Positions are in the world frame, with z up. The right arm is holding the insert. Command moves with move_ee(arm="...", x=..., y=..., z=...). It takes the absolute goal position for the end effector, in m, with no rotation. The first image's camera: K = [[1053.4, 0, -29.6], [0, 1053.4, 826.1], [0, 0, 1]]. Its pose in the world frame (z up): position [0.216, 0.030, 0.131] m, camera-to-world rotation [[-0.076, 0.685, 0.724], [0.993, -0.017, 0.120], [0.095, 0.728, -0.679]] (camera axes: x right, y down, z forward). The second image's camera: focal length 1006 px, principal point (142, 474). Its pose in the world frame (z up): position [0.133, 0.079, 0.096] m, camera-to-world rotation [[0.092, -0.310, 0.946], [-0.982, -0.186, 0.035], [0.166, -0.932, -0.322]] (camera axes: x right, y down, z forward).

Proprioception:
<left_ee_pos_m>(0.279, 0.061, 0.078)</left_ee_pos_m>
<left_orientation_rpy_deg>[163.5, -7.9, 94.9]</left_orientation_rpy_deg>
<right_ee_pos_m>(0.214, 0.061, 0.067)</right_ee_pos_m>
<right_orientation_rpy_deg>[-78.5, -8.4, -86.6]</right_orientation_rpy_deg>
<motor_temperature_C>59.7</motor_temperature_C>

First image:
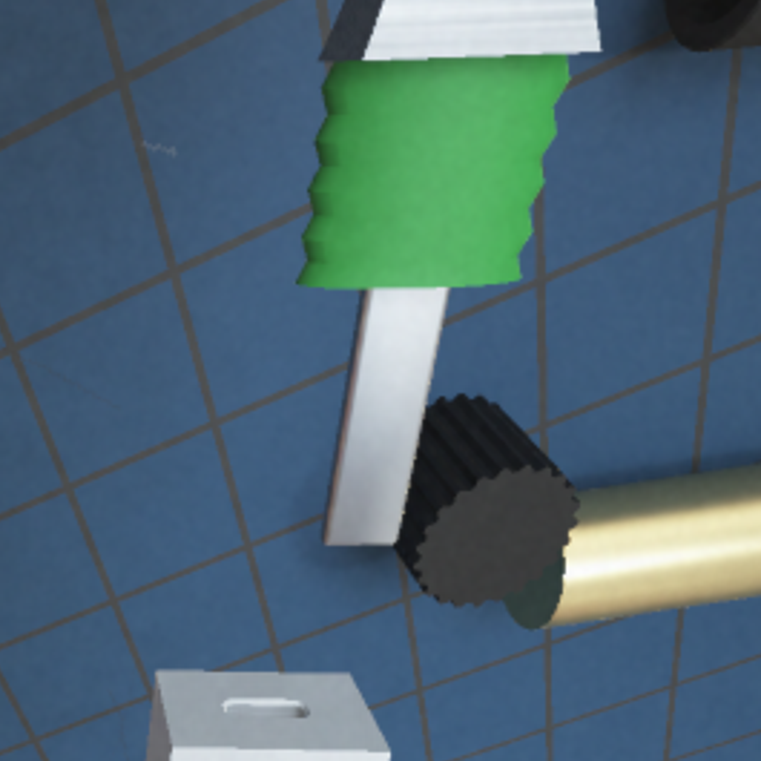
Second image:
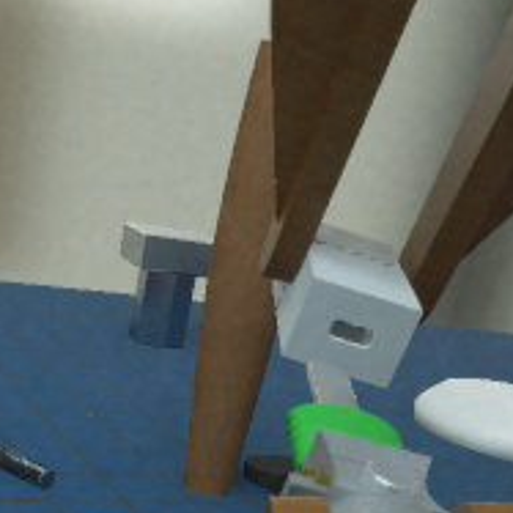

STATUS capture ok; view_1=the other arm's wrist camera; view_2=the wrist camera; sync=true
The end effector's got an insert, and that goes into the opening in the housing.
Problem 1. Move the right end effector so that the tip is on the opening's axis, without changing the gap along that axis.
move_ee(arm="right", x=0.214, y=0.057, z=0.067)
